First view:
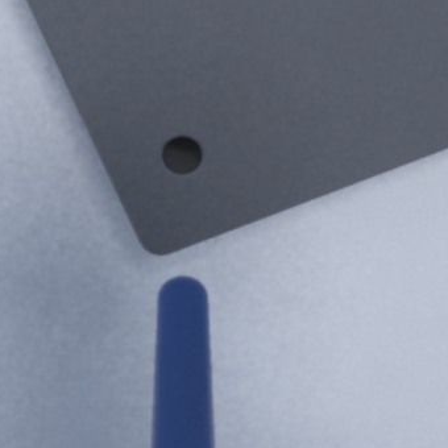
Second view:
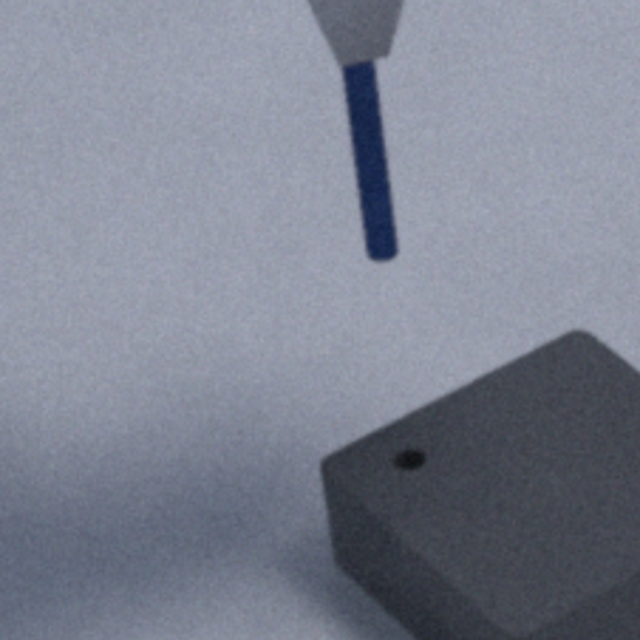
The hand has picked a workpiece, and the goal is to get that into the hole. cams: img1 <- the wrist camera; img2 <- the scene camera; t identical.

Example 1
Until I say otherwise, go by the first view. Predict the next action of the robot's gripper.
It's lined up and straight, so guide it straight in.
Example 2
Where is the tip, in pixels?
[182, 298]
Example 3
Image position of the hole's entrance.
[182, 156]
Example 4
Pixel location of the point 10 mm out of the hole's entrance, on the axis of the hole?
[182, 185]
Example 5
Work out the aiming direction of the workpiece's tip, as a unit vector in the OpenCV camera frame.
[0.00, -0.40, 0.92]
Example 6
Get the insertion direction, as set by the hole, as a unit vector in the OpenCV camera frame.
[0.00, -0.40, 0.92]
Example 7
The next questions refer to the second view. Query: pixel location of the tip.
[382, 252]
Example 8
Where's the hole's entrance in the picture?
[409, 458]
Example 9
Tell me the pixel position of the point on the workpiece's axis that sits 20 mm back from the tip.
[367, 138]
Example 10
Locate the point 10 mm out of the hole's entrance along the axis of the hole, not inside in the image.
[402, 408]
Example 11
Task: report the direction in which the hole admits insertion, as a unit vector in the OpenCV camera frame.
[0.01, 0.76, 0.65]
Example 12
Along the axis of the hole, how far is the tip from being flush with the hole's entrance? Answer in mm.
39.6 mm
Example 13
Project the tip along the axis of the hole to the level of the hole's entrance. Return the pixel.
[409, 458]
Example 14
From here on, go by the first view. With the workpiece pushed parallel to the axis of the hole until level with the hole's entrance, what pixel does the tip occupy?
[182, 156]
